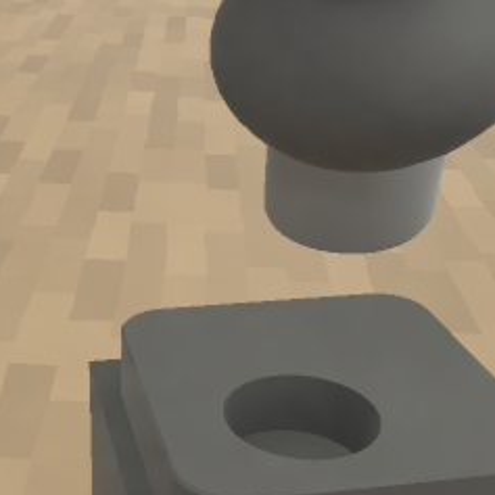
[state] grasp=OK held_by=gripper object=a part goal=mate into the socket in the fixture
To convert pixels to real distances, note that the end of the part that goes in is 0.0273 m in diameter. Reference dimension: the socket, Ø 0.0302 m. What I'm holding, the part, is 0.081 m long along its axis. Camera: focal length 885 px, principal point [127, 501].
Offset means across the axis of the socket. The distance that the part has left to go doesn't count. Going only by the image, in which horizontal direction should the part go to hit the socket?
Leftward
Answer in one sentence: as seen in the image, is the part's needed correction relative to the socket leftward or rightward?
Its needed correction is leftward.
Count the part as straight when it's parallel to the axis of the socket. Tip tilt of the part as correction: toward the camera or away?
As correction, the tip should be tilted 10.4° toward the camera.
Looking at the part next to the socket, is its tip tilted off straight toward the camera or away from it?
Its tip is tilted off away from the camera.
